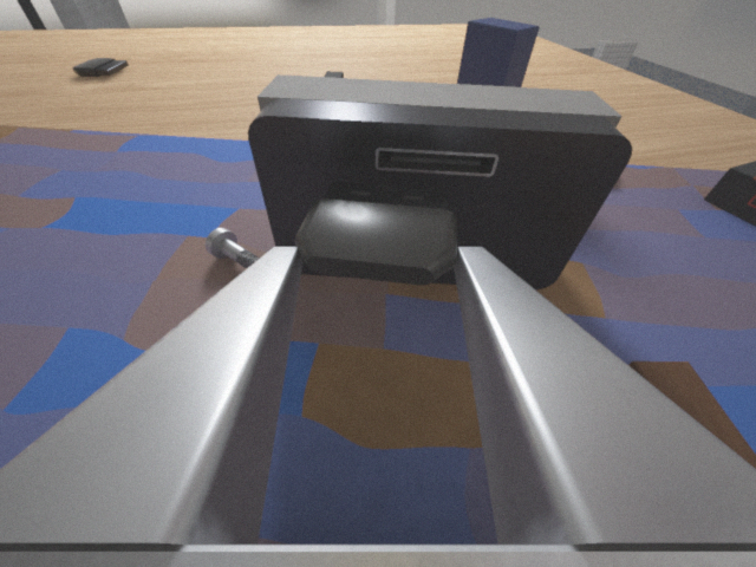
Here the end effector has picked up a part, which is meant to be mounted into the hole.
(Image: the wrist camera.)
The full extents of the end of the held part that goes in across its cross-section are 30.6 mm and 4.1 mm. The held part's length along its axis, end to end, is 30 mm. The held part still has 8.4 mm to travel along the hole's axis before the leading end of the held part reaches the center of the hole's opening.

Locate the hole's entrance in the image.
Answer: (435, 162)

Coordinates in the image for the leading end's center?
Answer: (389, 192)

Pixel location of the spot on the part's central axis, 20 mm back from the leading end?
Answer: (377, 239)

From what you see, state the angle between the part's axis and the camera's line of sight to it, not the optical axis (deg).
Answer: 32

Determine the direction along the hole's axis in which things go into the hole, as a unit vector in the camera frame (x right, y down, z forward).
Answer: [0.07, -0.72, 0.69]

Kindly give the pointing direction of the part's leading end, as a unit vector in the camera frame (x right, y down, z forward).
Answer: [0.16, -0.72, 0.68]

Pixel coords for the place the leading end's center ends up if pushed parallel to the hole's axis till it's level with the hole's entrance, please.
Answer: (390, 176)

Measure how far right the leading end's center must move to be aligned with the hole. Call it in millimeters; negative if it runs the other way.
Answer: 12.5

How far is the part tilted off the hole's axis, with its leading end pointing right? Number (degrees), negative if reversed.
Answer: 5

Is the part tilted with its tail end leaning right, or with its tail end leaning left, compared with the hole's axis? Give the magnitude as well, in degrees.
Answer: 5° left

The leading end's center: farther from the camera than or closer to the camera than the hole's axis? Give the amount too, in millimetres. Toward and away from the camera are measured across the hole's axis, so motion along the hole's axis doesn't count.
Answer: 3.5 mm farther

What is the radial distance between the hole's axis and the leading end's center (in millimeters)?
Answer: 13.0
